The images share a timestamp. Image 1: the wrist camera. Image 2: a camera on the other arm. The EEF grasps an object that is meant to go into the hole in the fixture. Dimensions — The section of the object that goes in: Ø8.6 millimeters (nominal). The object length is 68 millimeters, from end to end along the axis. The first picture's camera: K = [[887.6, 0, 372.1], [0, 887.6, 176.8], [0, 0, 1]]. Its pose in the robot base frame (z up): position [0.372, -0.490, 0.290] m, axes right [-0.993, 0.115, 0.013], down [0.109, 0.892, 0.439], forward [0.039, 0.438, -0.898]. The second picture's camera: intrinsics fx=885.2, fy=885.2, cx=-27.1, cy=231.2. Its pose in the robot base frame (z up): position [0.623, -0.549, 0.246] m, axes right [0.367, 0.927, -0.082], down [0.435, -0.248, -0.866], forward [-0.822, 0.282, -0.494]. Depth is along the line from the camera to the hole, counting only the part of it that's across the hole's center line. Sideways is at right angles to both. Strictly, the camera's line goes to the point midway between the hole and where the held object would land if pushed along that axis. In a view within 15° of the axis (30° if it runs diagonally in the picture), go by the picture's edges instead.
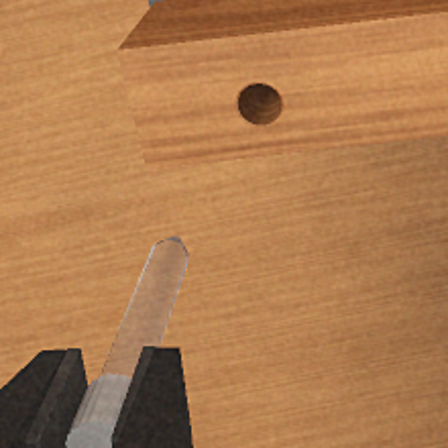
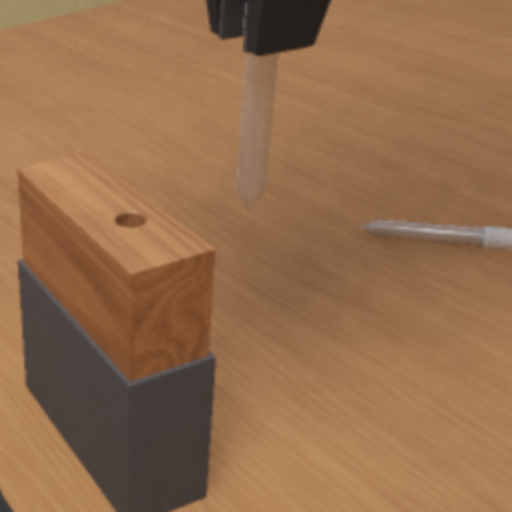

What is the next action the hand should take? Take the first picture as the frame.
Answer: Move the object 9 mm to the right and 35 mm nearer to the camera. Then push it straight in.

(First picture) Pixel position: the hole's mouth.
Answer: (259, 105)

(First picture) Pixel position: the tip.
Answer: (175, 239)

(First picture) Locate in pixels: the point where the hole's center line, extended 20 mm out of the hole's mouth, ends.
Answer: (250, 141)

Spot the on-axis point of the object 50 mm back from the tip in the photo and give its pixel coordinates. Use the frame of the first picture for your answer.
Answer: (124, 377)

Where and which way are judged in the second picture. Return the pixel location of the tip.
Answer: (249, 209)

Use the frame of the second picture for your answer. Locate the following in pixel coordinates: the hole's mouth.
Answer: (130, 218)

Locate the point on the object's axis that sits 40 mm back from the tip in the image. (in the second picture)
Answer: (259, 86)

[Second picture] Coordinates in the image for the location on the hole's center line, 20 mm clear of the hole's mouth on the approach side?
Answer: (130, 163)

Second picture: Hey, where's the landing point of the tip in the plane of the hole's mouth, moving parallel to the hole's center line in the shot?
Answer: (247, 229)

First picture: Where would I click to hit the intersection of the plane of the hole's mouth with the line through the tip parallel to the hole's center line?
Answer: (181, 224)
